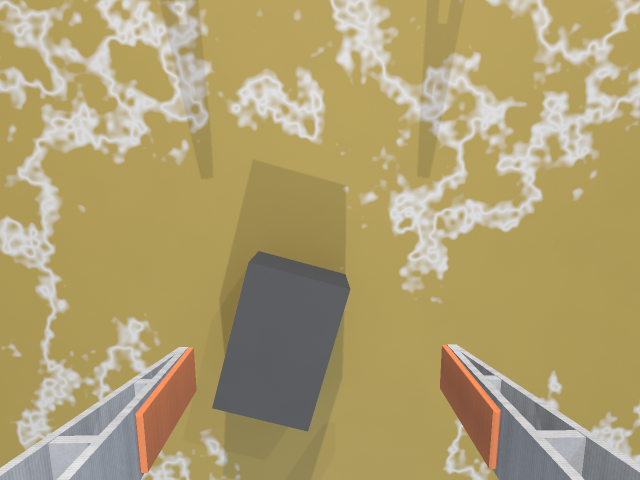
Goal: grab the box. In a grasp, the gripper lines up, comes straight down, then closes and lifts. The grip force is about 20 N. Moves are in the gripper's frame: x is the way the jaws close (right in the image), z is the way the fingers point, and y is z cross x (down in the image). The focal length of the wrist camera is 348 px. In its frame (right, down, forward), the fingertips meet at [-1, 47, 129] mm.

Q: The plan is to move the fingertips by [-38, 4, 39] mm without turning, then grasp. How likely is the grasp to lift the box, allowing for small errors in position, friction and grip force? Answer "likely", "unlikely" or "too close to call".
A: too close to call
